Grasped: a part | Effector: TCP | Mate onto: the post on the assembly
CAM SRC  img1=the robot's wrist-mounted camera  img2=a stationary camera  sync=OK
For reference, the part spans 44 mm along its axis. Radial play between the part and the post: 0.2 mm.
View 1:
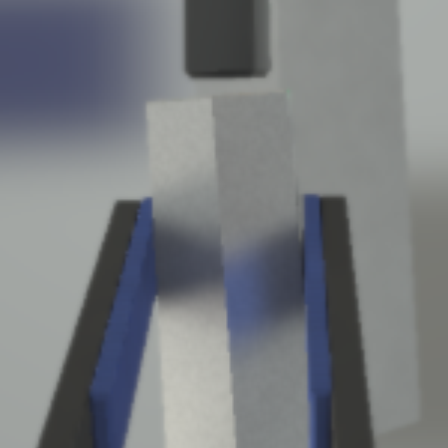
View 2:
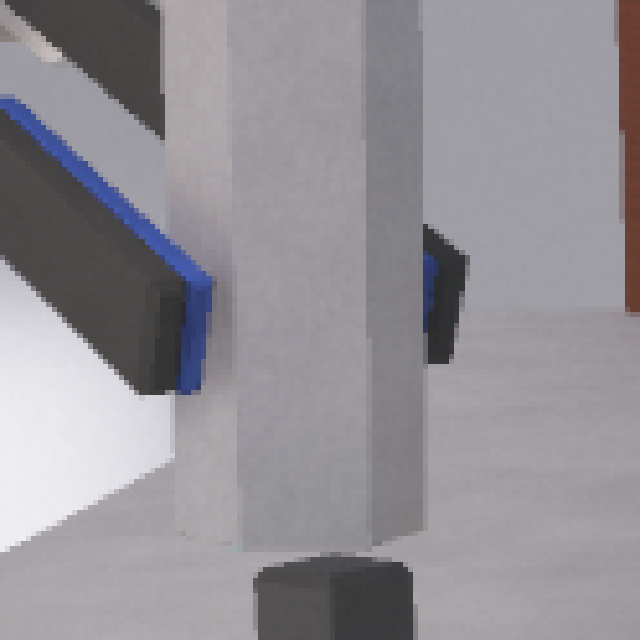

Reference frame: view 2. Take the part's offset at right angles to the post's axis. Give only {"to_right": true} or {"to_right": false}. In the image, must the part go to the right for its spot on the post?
{"to_right": true}
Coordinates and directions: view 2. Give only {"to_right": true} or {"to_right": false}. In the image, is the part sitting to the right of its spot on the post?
{"to_right": false}
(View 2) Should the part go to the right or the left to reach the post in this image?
The right
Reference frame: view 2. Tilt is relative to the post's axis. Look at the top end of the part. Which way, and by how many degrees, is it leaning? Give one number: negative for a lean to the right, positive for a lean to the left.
-2°
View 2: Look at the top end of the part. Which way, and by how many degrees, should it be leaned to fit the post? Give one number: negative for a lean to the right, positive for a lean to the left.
+2°
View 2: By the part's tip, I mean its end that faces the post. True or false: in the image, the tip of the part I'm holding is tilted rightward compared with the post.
False
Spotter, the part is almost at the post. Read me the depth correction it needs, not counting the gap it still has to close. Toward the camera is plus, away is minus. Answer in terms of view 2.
+2.2 mm
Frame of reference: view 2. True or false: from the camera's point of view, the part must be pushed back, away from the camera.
False
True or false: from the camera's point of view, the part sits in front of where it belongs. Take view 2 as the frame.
False
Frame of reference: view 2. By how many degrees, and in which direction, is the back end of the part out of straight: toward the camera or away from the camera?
2°, away from the camera
